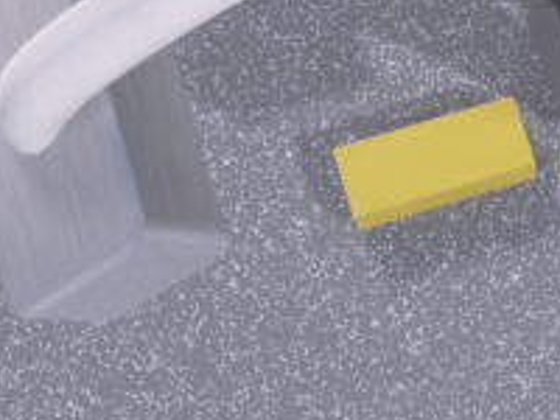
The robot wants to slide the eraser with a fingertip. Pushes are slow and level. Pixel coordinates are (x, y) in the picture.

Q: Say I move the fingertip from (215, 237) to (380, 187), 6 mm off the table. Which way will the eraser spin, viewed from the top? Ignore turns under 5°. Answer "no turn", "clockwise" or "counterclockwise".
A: no turn
